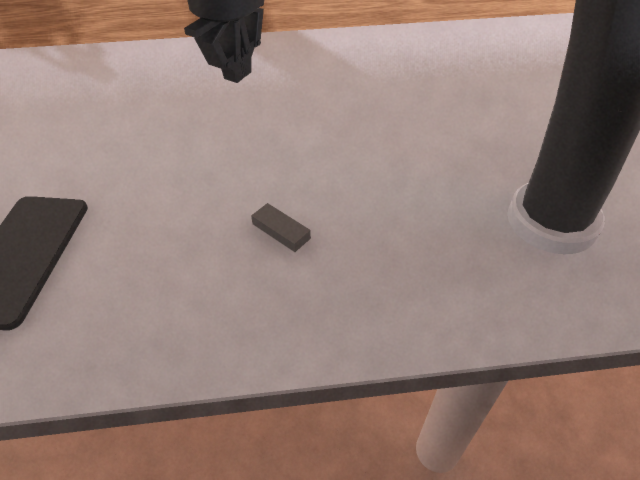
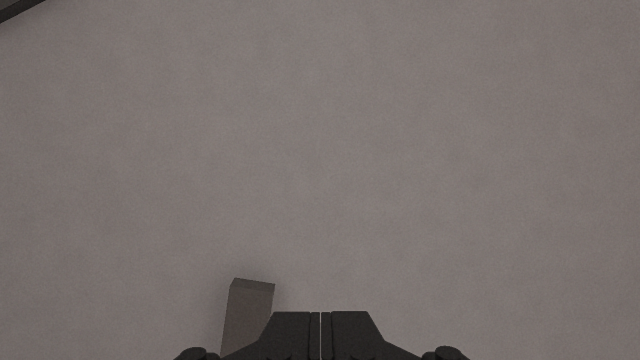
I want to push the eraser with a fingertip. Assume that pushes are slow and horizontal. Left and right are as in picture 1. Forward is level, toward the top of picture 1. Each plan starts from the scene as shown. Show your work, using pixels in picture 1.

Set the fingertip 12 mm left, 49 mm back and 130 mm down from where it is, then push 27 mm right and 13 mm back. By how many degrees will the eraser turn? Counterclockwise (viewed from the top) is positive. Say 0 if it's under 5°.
Center of mass: (280, 227)
Path: (238, 212) to (262, 221)
The line of the push goes through the center of mass.
That leaves almost no lever to turn it.
Answer: 0

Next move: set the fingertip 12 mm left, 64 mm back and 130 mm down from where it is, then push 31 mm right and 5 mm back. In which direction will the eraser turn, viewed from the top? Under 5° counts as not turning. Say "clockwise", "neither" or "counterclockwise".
Center of mass: (280, 227)
Path: (236, 222) to (265, 225)
The line of the push goes through the center of mass.
The fingertip meets that side 58° from head-on, so it slides along it, and the force ends up left of the center of mass.
That turns it clockwise.
Answer: clockwise

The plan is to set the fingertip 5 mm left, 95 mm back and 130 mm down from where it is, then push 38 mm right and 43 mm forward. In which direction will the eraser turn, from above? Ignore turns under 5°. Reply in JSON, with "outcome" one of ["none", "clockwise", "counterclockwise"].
Center of mass: (280, 227)
Path: (239, 244) to (280, 213)
Looking along the push, its line passes 14 mm left of the center of mass.
Pushing on the left turns it clockwise.
Answer: {"outcome": "clockwise"}

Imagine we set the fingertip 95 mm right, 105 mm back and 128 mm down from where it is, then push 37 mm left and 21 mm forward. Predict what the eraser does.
Center of mass: (280, 227)
Path: (340, 251) to (303, 235)
Looking along the push, its line passes 1 mm right of the center of mass.
That leaves almost no lever to turn it.
Answer: It slides along with almost no turn.

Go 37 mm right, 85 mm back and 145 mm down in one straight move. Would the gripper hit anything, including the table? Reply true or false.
Path of the gripper's tip: (237, 75) to (283, 246)
Height above the table: 136 mm to -9 mm
After 146 mm, a finger hits the eraser at (282, 227).
Answer: true
